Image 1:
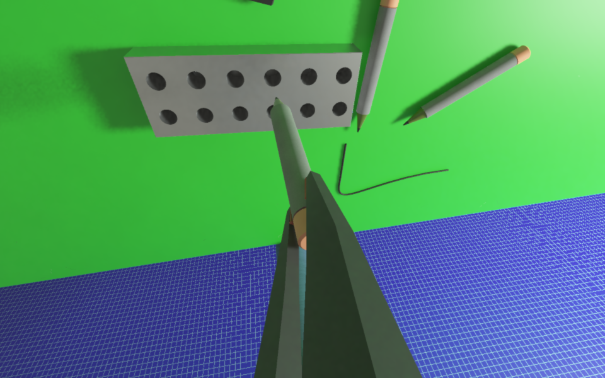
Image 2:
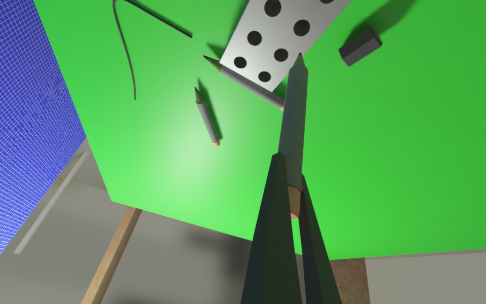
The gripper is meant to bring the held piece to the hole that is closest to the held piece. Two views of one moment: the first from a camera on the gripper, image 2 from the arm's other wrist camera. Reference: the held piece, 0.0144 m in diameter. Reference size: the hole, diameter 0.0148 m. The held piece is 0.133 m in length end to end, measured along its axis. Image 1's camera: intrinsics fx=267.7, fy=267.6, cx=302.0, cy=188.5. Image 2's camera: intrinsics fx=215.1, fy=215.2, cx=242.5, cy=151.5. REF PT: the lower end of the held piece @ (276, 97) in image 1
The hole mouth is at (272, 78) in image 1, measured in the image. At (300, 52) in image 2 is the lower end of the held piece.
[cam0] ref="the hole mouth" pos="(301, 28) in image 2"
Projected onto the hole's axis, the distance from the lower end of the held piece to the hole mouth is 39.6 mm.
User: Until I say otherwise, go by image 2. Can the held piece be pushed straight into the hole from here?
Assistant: Yes. It's lined up and straight, so slide it straight in.
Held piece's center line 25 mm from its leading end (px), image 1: (280, 113)
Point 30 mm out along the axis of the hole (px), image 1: (275, 92)
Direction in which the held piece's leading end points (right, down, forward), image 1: [-0.19, -0.67, 0.71]
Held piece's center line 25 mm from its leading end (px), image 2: (298, 72)
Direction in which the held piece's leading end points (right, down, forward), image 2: [0.20, -0.83, 0.52]
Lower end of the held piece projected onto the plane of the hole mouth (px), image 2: (301, 28)
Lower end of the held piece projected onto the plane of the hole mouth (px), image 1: (272, 78)
